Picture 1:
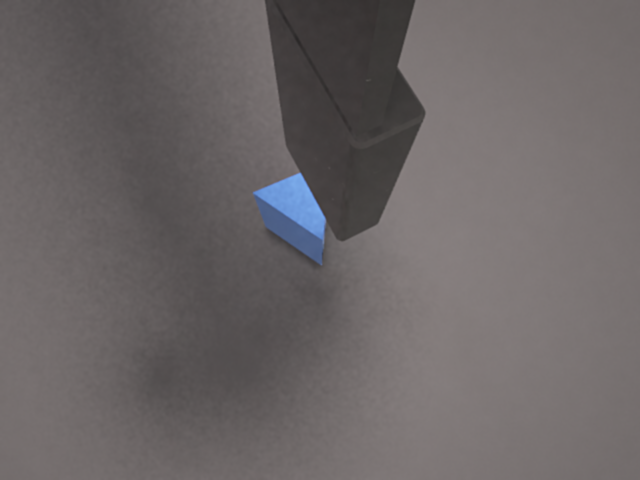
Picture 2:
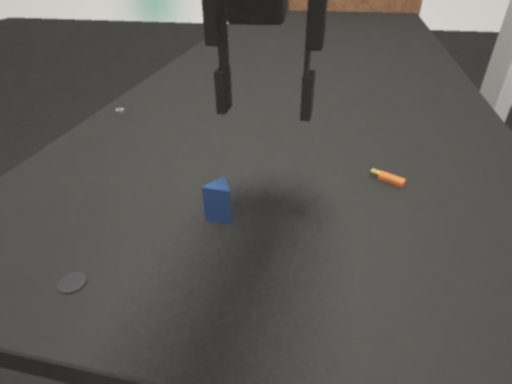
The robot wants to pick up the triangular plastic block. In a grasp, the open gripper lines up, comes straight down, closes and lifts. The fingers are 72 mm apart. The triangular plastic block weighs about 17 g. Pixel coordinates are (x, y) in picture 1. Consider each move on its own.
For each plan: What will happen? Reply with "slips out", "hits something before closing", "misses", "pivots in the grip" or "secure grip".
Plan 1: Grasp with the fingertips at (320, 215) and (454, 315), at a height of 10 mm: hits something before closing
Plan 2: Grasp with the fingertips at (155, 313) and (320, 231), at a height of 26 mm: hits something before closing
